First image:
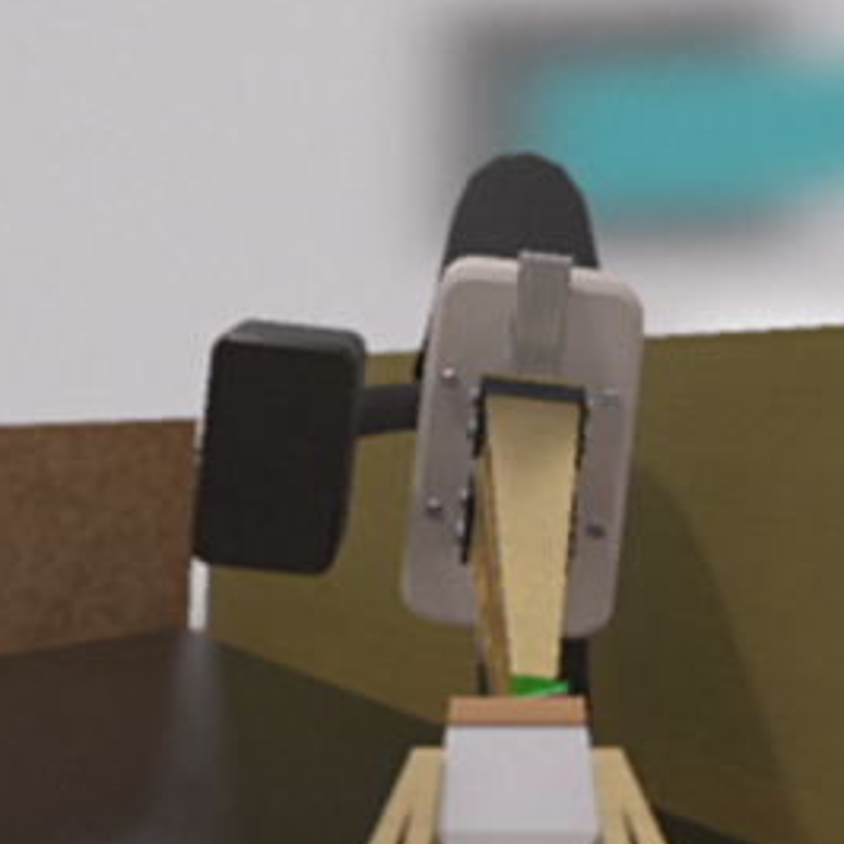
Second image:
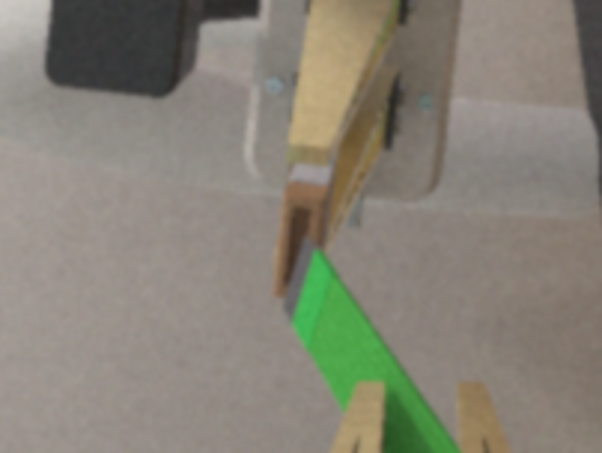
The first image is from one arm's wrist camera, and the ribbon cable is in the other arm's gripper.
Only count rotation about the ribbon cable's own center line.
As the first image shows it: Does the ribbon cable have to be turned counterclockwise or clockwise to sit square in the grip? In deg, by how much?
19° clockwise

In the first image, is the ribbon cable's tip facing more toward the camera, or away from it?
Toward

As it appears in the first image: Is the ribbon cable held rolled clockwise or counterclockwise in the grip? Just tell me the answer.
Counterclockwise
